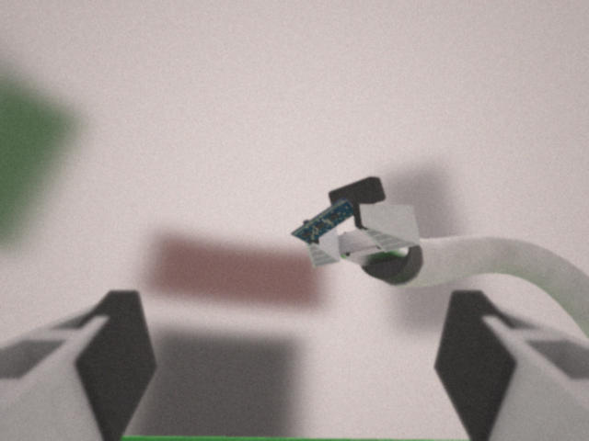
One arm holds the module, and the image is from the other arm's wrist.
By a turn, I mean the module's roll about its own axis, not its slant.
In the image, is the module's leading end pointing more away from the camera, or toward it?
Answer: Toward

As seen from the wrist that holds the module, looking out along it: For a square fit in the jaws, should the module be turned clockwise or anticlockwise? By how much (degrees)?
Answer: 21° anticlockwise

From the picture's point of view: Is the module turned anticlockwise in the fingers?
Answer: Yes
